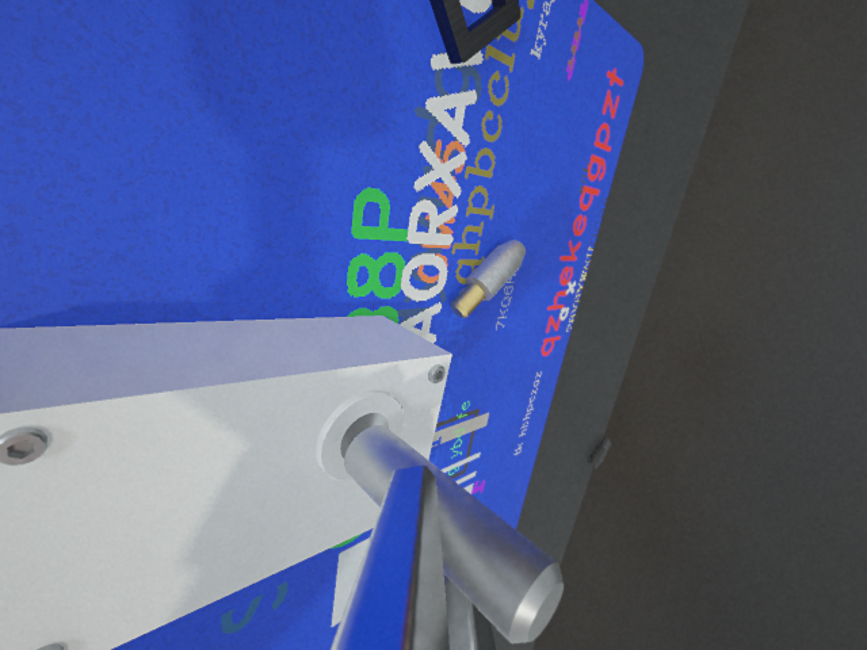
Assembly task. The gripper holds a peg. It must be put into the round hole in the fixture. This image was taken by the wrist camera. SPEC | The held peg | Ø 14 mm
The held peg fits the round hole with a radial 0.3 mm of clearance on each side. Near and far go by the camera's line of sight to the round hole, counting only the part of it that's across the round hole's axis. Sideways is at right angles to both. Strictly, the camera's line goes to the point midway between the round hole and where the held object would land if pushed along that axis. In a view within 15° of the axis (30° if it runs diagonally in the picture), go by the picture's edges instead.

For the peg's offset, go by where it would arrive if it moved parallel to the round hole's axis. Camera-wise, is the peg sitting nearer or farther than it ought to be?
nearer
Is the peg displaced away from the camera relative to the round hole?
No
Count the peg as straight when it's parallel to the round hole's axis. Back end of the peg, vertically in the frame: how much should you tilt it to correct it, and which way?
2°, down
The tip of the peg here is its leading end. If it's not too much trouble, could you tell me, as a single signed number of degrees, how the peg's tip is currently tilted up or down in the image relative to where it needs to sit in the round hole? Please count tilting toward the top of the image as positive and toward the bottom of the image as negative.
-2°
